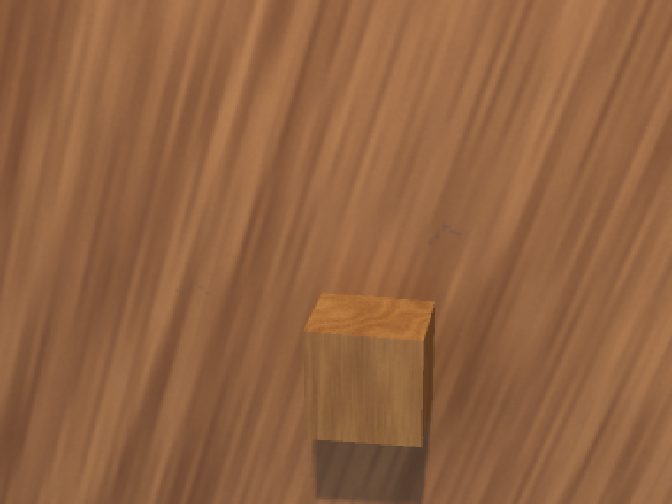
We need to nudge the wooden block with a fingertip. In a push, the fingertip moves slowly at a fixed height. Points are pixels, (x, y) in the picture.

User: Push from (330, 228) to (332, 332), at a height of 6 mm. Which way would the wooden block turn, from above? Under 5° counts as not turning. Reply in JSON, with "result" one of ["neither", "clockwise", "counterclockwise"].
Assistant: {"result": "counterclockwise"}
